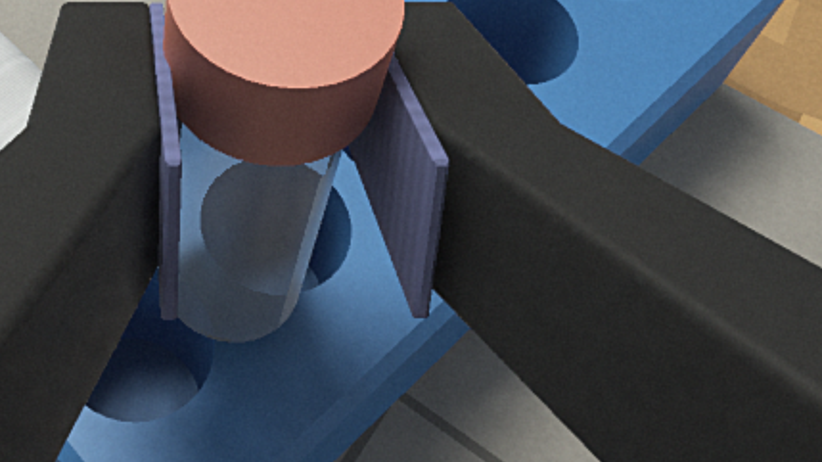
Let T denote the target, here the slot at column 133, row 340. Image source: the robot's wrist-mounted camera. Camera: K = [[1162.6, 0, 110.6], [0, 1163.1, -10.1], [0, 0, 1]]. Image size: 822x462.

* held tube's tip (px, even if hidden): (229, 279)
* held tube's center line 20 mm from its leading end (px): (246, 188)
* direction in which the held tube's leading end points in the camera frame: [-0.01, 0.64, 0.76]
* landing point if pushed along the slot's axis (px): (227, 288)
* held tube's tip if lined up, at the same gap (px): (134, 331)
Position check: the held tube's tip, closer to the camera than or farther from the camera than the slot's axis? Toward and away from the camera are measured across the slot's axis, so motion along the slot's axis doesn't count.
farther
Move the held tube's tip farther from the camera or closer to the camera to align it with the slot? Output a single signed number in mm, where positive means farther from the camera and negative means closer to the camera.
-7.8
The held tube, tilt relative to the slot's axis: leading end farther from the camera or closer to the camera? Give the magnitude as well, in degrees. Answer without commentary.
2.0 deg closer
